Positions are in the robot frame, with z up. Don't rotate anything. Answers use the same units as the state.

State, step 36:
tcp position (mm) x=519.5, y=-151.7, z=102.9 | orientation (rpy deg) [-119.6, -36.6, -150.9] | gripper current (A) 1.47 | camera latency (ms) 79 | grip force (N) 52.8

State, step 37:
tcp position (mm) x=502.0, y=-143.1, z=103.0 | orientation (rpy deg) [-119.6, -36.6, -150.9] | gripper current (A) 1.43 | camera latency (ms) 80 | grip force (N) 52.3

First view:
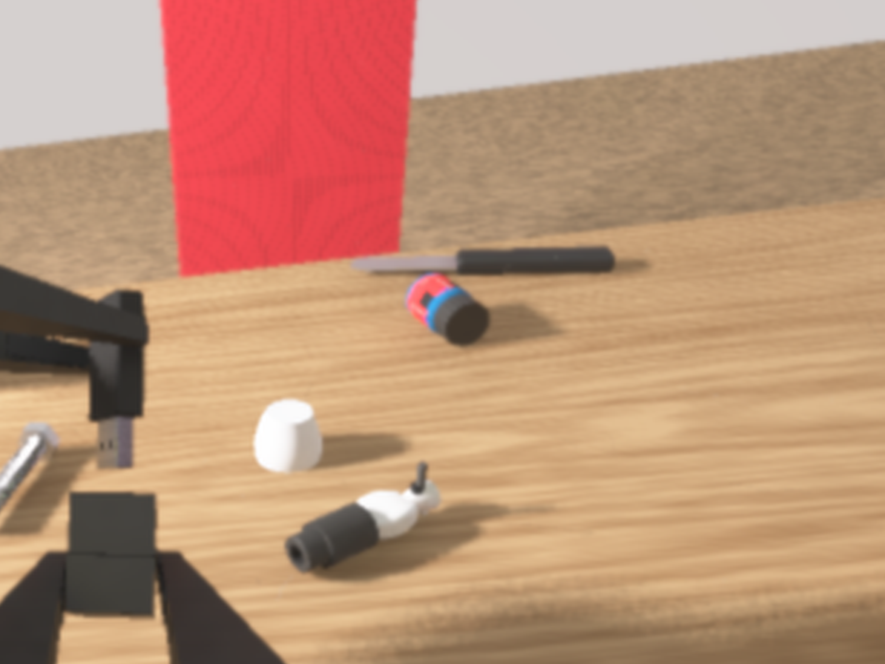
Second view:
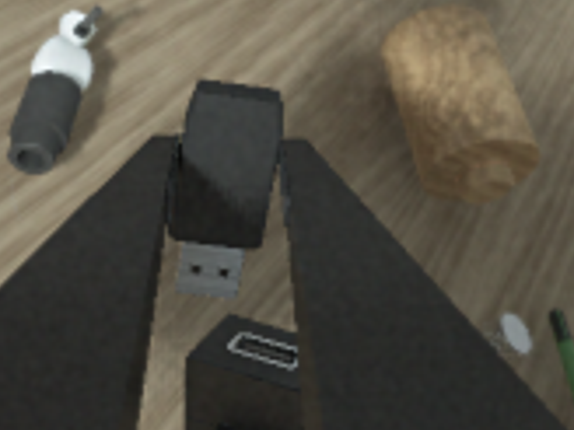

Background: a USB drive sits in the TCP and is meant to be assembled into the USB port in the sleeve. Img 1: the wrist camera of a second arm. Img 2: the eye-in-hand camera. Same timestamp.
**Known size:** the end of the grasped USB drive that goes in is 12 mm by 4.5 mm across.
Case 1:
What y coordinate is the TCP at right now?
-143.1
